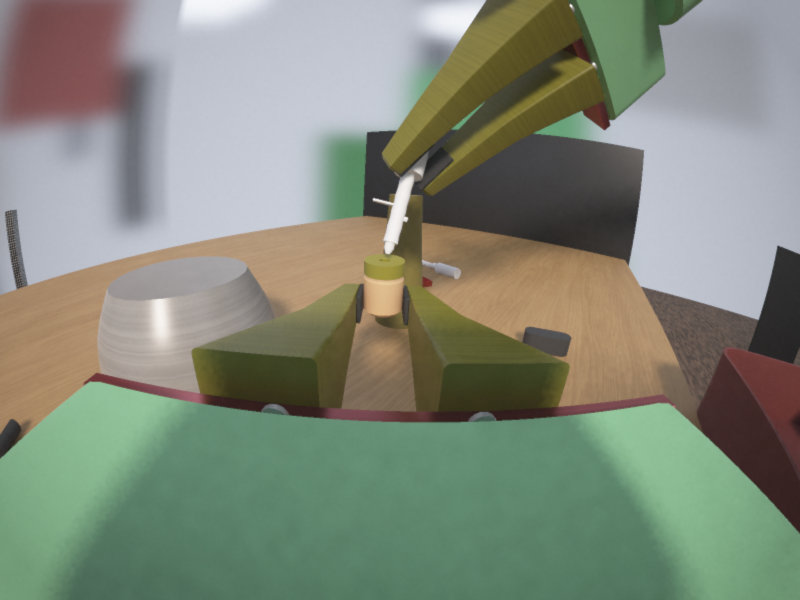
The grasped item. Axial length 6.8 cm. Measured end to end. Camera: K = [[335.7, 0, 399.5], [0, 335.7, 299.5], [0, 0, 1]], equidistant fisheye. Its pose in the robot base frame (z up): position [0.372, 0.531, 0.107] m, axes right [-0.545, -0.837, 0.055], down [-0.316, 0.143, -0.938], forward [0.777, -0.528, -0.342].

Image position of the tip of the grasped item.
(387, 253)
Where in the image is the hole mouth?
(384, 259)
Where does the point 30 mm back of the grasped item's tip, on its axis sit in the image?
(404, 190)
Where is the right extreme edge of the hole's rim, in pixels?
(390, 260)
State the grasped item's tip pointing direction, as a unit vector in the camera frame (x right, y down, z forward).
[-0.24, 0.97, -0.04]
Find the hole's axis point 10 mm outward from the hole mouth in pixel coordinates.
(385, 237)
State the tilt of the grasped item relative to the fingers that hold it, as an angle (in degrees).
44°
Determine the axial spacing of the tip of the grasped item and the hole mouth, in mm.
2 mm
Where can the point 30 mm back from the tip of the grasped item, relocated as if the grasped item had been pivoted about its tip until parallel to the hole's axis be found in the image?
(391, 183)
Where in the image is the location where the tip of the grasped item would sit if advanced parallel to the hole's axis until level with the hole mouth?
(387, 259)
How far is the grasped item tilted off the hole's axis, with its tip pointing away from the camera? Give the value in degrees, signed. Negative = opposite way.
-26
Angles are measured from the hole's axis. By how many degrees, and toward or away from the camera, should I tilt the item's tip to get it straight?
26 degrees, away from the camera.
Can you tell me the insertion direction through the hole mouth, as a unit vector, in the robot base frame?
[0.06, -0.04, -1.00]
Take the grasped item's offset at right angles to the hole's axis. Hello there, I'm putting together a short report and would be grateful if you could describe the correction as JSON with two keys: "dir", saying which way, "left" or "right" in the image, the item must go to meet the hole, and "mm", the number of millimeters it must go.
{"dir": "left", "mm": 1}
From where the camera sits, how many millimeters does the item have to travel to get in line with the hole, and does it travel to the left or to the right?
1 mm, to the left
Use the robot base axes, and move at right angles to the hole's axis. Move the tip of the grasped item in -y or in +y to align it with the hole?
+y
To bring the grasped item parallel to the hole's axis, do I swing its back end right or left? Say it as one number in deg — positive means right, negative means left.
-12
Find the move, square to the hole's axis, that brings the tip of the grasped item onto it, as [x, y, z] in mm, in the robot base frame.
[-0.5, 1.5, -0.1]
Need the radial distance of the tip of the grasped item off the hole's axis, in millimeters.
2 mm
